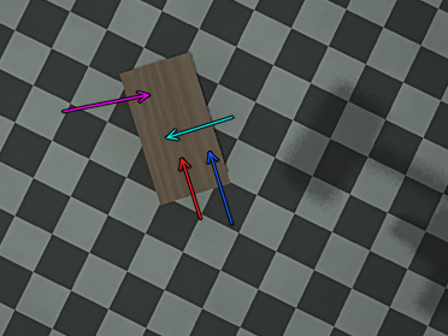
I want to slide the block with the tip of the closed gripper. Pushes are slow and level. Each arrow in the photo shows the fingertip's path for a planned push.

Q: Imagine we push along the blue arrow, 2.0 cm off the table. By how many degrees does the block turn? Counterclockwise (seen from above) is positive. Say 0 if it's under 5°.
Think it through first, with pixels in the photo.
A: The push goes from [231, 224] to [209, 152].
In the photo, it goes mostly up.
The center of mass is at [173, 127].
The push's line passes right of the center of mass.
Pushing up, right of the center of mass, turns it counterclockwise.
Answer: 15
